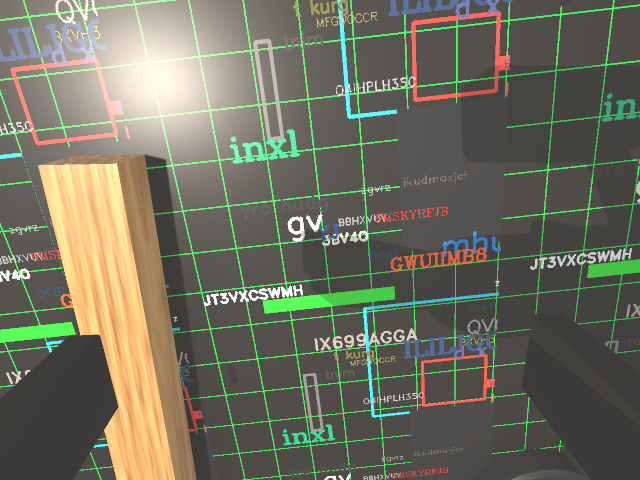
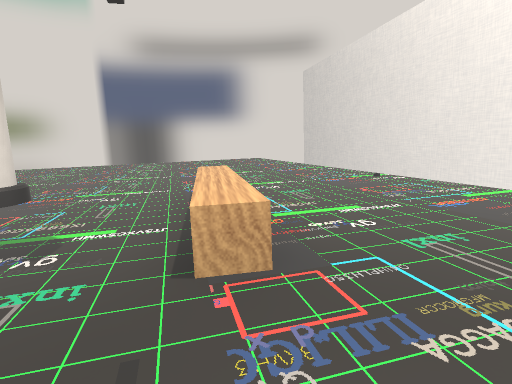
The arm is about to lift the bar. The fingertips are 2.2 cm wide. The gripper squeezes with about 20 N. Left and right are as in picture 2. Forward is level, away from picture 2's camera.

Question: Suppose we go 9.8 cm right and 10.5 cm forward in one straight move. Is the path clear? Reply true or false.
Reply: true
